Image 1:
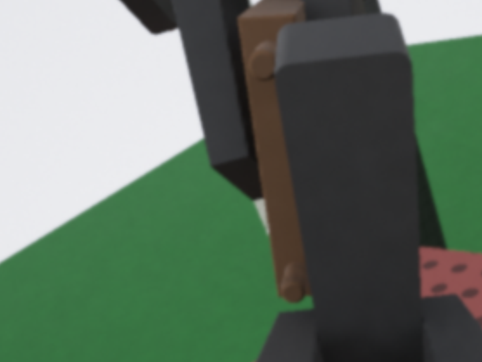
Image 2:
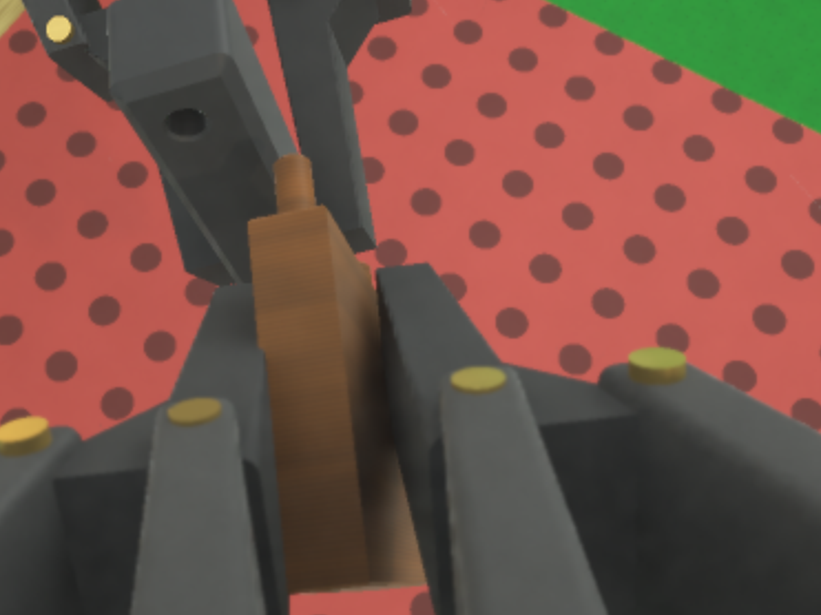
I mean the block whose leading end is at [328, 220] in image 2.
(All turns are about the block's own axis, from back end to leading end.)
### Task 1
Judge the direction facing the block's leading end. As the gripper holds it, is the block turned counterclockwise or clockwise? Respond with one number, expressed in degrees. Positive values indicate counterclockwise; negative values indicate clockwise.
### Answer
-11

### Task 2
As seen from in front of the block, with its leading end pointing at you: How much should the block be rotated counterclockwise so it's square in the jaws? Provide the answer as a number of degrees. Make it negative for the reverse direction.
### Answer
+11

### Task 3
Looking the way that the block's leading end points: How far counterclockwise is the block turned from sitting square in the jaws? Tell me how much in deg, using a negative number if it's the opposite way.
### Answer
+11

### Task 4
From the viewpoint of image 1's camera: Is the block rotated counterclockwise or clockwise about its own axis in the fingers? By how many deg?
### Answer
clockwise, 11°
